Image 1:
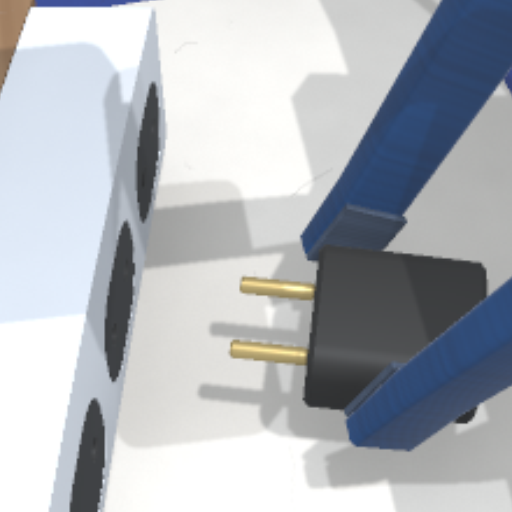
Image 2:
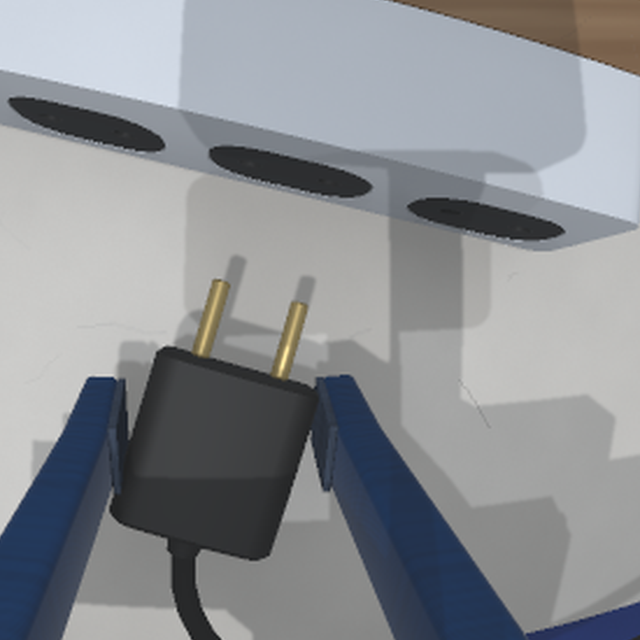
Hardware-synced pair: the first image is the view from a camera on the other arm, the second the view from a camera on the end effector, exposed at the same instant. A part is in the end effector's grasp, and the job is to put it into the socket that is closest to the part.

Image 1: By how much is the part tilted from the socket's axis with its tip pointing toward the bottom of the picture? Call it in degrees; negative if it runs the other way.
-2
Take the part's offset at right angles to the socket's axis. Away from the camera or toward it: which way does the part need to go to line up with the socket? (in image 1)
toward
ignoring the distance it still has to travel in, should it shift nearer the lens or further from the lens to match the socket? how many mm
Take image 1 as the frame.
nearer the lens, 2.7 mm
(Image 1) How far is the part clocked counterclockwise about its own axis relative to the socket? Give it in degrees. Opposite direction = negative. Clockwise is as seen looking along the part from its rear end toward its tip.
-1
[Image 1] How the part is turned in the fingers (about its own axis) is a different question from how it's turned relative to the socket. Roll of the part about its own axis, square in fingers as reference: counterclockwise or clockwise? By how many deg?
counterclockwise, 1 degree
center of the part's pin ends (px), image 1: [235, 315]
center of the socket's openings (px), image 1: [120, 301]
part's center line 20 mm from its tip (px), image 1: [317, 324]
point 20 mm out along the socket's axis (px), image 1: [202, 306]
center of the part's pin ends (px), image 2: [261, 291]
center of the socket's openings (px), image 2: [289, 173]
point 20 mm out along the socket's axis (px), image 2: [270, 256]
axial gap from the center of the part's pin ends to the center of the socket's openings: 28.1 mm
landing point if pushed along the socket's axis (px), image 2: [288, 176]
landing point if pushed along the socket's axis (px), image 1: [122, 308]
